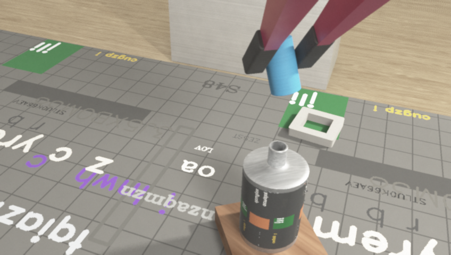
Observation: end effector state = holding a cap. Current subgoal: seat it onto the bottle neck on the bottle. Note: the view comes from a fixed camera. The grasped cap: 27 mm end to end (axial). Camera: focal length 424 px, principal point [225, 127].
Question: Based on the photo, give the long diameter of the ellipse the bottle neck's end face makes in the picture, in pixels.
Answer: 19 px

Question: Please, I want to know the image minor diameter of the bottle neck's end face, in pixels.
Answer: 11 px

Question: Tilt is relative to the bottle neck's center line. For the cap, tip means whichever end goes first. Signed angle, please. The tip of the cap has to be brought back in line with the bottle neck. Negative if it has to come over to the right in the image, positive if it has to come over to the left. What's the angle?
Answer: 17°

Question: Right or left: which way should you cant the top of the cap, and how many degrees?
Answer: Right, 17 degrees

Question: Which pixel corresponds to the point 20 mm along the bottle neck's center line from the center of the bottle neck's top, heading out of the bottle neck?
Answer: [282, 116]

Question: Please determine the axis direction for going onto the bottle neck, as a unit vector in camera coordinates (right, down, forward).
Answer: [-0.02, 0.82, 0.57]

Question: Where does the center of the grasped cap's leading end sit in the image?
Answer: [285, 90]

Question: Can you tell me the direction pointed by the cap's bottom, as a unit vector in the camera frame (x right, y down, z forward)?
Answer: [0.23, 0.91, 0.35]

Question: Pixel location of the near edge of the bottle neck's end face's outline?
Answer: [277, 151]

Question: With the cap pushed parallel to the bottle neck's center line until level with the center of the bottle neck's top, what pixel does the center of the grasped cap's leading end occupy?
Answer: [279, 145]

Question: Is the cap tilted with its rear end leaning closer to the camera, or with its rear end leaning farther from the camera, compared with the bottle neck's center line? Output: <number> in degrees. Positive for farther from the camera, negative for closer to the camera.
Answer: 11

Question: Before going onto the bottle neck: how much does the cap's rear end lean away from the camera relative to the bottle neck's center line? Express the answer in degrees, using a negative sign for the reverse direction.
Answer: 11

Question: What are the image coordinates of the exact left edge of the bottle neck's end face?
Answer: [268, 144]

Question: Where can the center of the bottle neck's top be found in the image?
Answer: [278, 146]

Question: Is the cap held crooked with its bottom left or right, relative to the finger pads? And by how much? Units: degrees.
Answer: right, 10 deg

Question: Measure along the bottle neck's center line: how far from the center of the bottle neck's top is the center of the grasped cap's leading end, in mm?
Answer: 35.6 mm
